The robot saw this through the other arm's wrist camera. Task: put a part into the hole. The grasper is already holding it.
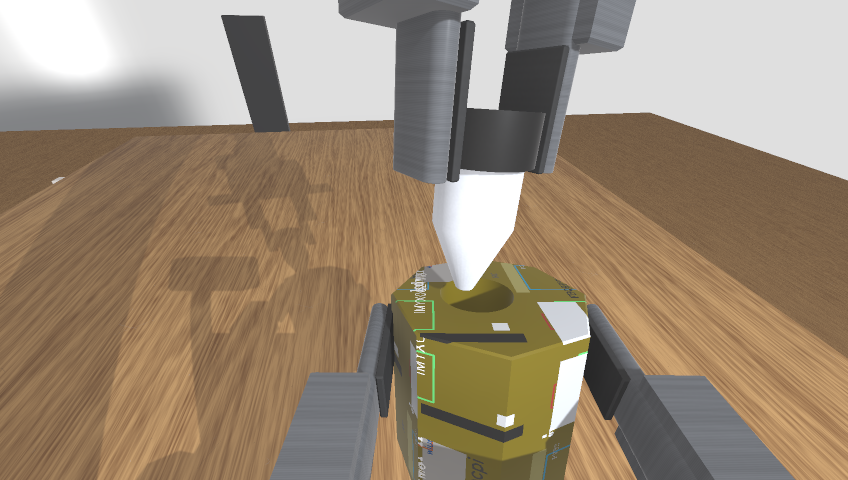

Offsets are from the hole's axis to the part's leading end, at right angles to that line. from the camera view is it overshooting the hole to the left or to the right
to the left
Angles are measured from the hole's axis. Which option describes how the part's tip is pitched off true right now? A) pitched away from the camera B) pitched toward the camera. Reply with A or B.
A
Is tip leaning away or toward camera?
away
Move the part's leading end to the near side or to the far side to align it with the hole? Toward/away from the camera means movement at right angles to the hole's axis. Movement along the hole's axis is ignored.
Far side
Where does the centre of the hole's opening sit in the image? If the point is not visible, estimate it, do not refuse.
(476, 293)
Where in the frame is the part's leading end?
(464, 285)
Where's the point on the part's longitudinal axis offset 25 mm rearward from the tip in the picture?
(473, 214)
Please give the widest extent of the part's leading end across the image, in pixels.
19 px
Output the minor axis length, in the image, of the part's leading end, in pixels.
9 px
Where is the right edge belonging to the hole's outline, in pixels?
(513, 295)
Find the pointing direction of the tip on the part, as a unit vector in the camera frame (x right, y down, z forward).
[-0.06, 0.92, 0.39]
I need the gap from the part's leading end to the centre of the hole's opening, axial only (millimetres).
6.0 mm
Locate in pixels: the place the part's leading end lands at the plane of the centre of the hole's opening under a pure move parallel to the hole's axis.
(463, 301)
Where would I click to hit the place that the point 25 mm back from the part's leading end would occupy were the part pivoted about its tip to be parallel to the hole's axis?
(467, 212)
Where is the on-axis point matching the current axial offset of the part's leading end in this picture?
(477, 277)
